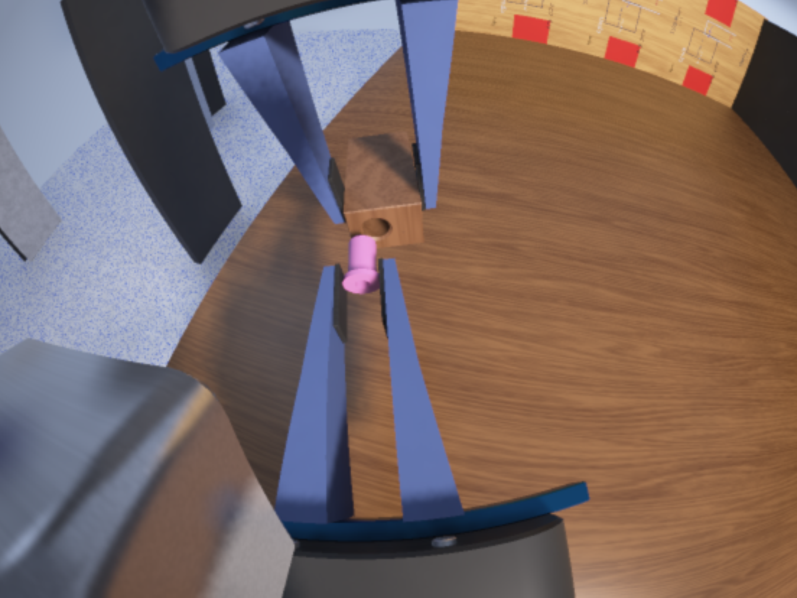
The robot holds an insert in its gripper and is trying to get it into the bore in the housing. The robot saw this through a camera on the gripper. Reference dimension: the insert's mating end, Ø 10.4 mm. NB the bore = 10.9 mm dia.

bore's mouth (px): [376, 229]
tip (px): [362, 244]
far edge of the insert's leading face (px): [362, 251]
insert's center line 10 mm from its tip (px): [362, 265]
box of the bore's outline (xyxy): [362, 219, 389, 239]
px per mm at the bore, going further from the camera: 1.8
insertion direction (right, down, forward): [-0.10, -0.75, 0.65]
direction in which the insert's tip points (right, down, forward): [-0.08, -0.81, 0.58]
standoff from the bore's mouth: 6.8 mm
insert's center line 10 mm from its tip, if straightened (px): [362, 264]
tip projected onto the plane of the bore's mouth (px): [362, 231]
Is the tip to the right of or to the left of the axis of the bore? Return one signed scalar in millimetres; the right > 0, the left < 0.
-5.6
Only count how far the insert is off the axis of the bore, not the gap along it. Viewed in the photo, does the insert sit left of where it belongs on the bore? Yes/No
Yes
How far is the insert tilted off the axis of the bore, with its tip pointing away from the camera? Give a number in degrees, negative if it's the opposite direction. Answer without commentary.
-5.1
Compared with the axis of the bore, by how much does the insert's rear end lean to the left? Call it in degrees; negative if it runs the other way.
0.8
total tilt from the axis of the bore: 5.2°
